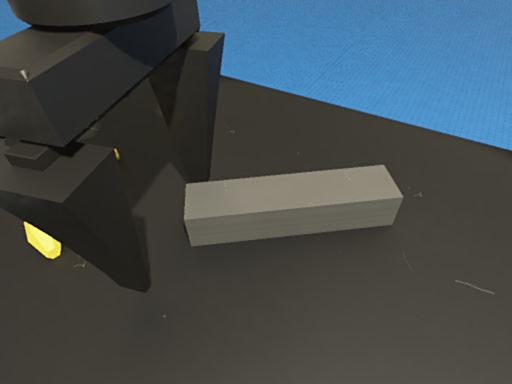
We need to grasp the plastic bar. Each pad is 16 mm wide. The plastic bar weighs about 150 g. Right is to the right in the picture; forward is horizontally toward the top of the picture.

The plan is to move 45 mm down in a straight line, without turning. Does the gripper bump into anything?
Yes
